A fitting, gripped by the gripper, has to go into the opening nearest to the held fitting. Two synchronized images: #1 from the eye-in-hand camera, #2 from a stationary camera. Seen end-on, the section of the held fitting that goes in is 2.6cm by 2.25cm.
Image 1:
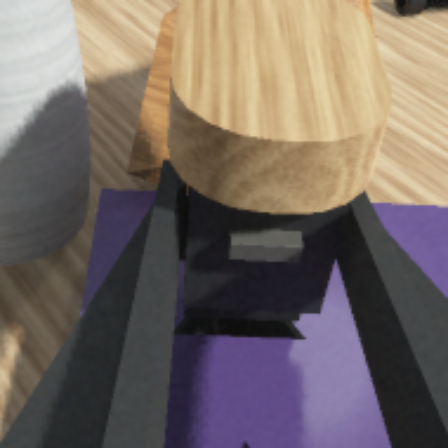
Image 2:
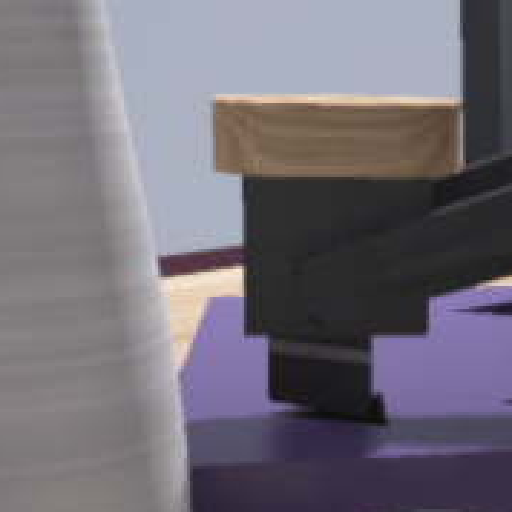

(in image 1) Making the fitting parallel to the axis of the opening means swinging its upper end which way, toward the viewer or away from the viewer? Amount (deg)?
Away, 2°

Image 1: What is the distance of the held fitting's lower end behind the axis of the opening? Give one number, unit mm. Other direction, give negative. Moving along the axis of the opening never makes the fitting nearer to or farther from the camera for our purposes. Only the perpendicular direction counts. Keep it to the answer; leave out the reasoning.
2.2

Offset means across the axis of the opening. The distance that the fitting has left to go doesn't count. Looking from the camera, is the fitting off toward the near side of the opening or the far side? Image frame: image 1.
Far side
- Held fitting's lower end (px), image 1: (240, 294)
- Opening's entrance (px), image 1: (237, 306)
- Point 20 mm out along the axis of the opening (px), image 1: (246, 244)
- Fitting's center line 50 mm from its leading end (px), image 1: (266, 124)
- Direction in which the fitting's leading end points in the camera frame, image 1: [-0.08, 0.78, 0.63]
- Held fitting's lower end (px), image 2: (336, 401)
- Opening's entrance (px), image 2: (346, 409)
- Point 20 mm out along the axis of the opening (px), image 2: (343, 321)
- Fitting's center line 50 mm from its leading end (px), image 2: (337, 178)
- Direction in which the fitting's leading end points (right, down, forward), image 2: [-0.02, 0.99, 0.15]
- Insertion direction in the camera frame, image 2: [0.02, 0.99, 0.15]
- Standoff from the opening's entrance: 1.8 mm
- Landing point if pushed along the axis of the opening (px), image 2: (336, 409)
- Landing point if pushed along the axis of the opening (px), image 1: (239, 299)

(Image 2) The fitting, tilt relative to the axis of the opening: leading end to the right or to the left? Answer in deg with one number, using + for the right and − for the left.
-2

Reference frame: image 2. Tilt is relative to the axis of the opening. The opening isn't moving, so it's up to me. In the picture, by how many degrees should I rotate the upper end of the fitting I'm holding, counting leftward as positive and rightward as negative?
2°
